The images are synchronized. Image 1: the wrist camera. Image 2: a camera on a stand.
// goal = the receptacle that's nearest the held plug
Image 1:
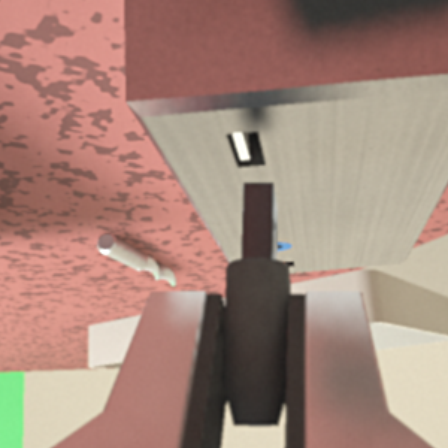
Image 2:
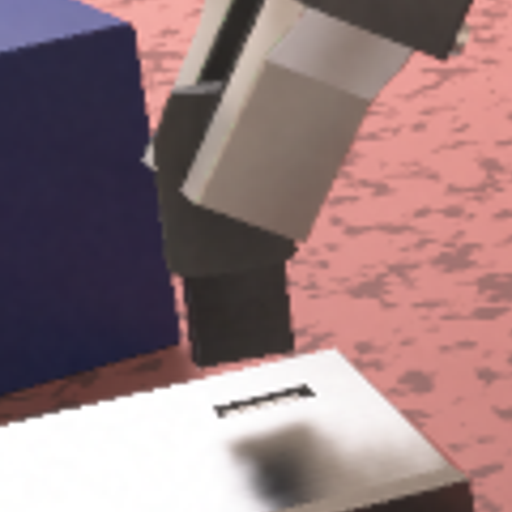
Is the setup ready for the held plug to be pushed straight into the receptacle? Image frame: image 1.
No. Swing the held plug's tail end 4.8 degrees right and 2.4 degrees farther from the camera, pivoting on its tip. Shift the held plug 1.7 mm left and 1.9 mm closer to the camera. Then guide it straight in.

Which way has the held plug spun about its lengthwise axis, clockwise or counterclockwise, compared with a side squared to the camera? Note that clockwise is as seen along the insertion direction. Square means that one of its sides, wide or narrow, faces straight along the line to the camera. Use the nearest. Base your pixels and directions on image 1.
Counterclockwise

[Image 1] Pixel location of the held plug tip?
(261, 197)

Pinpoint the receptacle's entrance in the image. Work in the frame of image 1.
(247, 150)

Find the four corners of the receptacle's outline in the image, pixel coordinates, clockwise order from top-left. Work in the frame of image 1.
(225, 134), (258, 131), (266, 165), (237, 167)

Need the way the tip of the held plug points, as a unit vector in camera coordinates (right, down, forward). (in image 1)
[0.00, -0.97, 0.25]

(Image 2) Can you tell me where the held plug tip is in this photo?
(243, 356)

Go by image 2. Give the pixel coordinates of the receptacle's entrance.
(263, 401)

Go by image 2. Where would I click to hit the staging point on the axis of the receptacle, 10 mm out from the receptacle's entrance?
(252, 327)

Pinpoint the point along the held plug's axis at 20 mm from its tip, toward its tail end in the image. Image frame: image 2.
(225, 200)

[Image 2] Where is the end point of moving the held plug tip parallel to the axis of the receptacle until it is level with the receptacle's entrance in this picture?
(251, 408)

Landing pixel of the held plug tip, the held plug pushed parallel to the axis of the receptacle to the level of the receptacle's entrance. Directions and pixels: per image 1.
(258, 155)

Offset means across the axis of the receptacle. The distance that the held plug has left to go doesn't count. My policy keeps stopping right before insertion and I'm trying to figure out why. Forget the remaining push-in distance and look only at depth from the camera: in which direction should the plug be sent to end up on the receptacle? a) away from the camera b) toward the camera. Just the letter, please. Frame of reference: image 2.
a

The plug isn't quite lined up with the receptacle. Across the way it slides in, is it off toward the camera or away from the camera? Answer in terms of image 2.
toward

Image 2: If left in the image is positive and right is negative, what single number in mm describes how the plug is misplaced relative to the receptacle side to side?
+1.6 mm
